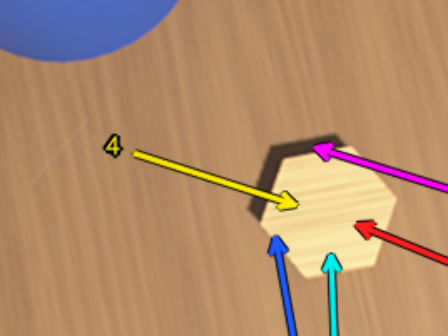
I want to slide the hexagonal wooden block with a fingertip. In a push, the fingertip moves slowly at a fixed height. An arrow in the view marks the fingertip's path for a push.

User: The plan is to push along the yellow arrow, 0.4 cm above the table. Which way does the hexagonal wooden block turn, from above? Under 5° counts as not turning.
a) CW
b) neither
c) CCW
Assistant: b
